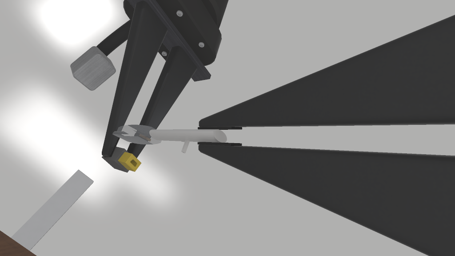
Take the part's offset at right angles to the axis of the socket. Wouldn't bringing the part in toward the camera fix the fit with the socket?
No
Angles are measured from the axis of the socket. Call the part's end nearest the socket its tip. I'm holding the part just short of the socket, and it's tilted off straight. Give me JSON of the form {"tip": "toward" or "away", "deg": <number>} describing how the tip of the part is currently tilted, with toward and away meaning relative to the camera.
{"tip": "away", "deg": 6}
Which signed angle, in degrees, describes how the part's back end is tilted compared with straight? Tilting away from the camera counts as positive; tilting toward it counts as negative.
-6°
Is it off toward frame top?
Yes
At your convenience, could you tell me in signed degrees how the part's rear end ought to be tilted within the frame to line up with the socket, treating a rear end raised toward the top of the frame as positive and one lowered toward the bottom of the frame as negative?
-4°
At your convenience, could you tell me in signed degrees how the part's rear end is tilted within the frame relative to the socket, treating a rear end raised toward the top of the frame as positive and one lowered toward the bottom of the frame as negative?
+4°
